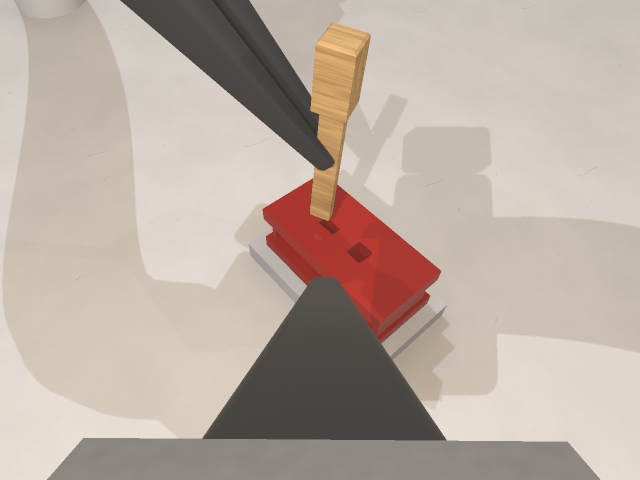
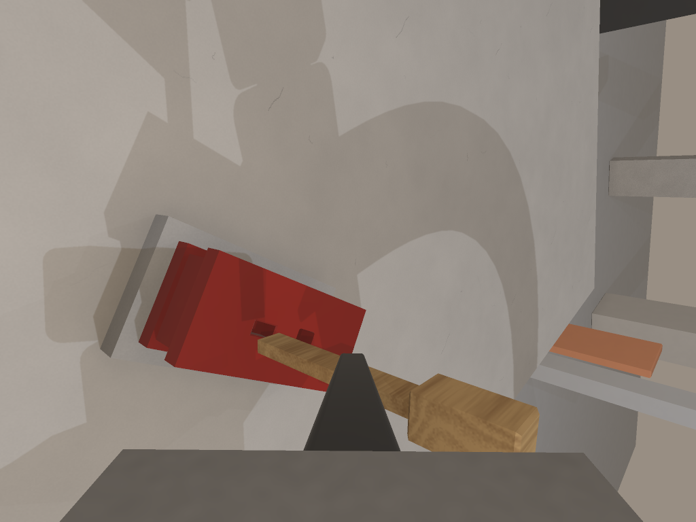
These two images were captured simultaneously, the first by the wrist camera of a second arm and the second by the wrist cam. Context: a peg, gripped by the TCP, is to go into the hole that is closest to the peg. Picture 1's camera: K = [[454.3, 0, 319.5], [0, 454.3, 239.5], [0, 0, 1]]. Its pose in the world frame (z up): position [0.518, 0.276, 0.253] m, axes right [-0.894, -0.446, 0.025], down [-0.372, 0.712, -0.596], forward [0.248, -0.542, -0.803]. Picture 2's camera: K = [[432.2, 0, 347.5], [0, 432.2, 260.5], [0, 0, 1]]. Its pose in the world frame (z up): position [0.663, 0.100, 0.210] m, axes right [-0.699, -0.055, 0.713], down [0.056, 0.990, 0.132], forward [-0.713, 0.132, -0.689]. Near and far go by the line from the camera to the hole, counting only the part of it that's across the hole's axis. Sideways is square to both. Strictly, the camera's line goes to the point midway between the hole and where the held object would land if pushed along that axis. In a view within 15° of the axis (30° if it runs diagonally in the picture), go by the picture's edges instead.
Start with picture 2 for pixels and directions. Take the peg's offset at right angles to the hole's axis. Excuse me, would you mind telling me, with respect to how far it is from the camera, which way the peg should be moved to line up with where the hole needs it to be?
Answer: Farther from the camera
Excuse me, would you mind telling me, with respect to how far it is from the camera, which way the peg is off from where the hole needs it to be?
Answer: Too near the camera
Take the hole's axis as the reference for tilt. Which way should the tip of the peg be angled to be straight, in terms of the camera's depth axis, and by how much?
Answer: Away from the camera, 4°
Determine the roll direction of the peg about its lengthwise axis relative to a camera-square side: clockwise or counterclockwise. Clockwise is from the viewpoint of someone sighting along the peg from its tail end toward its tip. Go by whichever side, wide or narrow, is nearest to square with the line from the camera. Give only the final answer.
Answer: counterclockwise
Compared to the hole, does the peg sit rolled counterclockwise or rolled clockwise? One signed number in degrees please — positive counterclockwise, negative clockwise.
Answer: 26
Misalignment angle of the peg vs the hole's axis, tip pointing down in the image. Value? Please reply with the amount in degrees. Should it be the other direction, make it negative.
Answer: 1
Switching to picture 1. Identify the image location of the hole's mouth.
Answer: x=329, y=225
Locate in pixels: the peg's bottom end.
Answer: x=321, y=213
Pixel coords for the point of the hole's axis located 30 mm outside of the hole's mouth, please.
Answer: x=332, y=182
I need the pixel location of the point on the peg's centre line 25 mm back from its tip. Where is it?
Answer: x=325, y=178
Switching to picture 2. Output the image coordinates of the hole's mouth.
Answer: x=264, y=330
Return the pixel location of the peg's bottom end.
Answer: x=268, y=342
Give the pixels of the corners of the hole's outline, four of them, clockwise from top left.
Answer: x=256, y=320, x=276, y=326, x=271, y=339, x=251, y=334
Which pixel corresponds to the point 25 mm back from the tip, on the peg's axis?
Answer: x=318, y=363
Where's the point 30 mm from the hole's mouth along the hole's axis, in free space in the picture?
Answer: x=317, y=352
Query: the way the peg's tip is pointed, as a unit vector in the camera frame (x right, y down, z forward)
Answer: [-0.76, -0.14, 0.64]
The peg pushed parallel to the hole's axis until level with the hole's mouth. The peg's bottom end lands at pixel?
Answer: x=255, y=336
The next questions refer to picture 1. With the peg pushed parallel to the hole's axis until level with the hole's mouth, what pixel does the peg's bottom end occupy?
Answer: x=320, y=224
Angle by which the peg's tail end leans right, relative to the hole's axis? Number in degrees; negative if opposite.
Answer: 3
